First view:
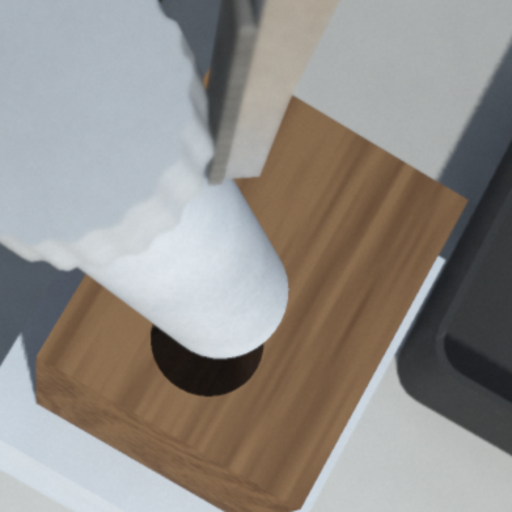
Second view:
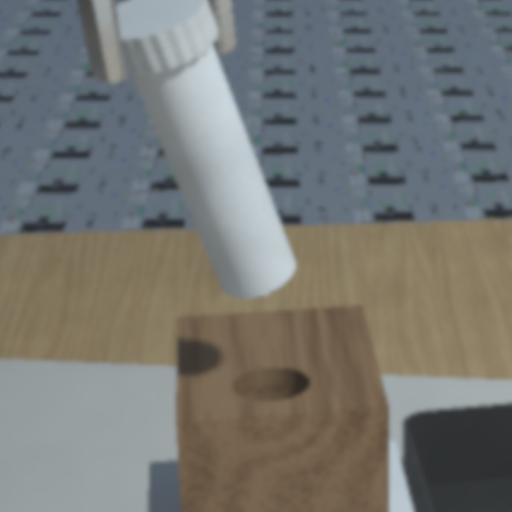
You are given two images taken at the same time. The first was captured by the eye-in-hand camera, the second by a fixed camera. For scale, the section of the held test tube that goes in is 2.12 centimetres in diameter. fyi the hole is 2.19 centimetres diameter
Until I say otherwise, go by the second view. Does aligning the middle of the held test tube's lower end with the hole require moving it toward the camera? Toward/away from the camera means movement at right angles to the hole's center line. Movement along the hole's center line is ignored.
No
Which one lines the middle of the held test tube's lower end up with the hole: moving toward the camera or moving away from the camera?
Away
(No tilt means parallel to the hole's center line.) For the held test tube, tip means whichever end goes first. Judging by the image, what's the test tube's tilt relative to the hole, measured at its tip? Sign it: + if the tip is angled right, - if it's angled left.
16°
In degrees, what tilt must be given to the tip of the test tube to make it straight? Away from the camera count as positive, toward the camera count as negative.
-13°
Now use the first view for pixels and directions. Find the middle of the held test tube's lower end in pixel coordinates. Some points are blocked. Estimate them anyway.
[224, 294]
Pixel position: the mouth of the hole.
[207, 339]
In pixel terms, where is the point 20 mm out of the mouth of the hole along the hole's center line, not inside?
[224, 315]
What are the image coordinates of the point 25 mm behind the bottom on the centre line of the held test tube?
[191, 257]
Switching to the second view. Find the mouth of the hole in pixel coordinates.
[271, 383]
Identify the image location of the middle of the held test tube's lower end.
[259, 276]
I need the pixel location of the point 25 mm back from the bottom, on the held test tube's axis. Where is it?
[230, 204]
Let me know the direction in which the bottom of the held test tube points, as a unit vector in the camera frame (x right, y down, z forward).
[0.17, 0.80, 0.58]
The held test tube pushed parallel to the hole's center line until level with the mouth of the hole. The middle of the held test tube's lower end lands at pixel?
[263, 385]
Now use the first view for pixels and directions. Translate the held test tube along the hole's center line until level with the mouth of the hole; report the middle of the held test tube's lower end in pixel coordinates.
[195, 338]
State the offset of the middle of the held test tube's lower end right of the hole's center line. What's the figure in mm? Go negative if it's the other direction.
-2
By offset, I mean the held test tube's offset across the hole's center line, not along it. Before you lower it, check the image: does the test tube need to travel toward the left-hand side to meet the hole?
No
